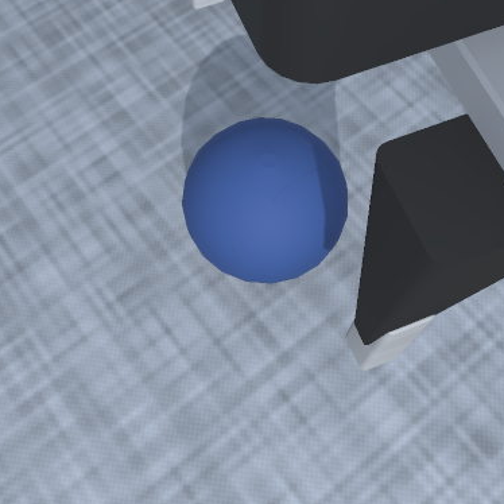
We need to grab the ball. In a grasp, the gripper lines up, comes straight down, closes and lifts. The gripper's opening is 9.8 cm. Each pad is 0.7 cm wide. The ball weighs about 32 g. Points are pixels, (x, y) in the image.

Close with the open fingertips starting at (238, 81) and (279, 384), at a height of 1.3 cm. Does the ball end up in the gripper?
Yes
